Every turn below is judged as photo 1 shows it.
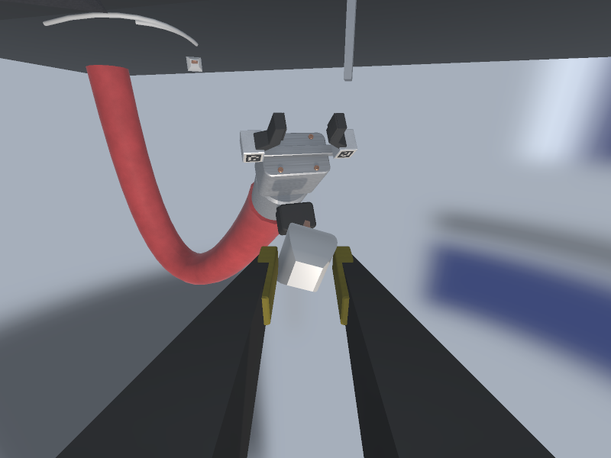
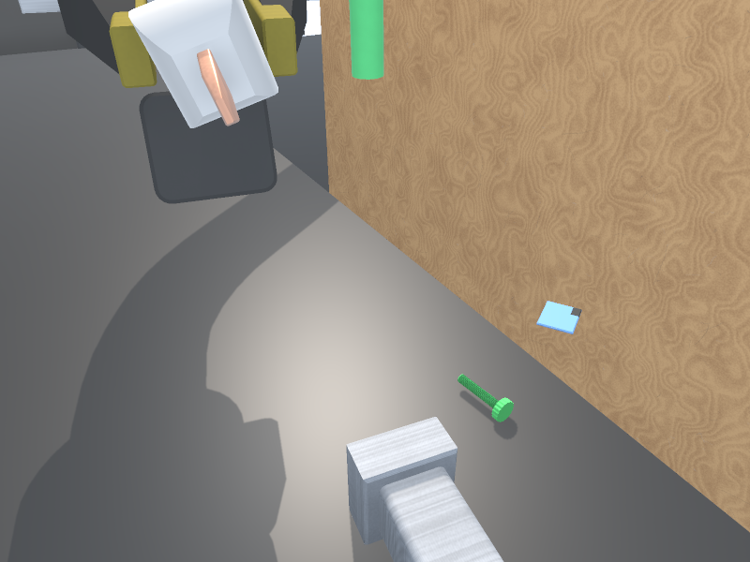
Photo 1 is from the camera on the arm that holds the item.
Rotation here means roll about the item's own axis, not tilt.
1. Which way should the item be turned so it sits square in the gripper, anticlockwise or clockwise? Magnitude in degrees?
18° anticlockwise
